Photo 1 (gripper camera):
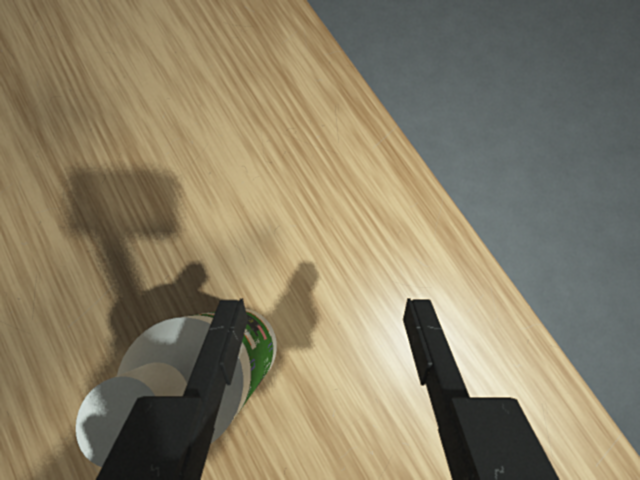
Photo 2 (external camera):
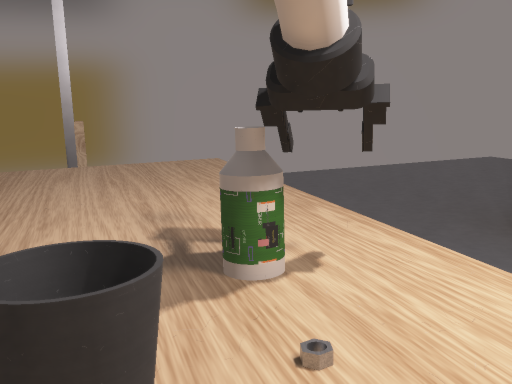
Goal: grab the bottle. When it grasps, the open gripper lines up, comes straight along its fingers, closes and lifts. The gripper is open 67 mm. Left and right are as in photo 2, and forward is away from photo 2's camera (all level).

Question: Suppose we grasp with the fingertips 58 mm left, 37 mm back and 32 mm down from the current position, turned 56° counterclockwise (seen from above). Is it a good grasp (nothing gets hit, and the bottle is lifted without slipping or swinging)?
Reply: No
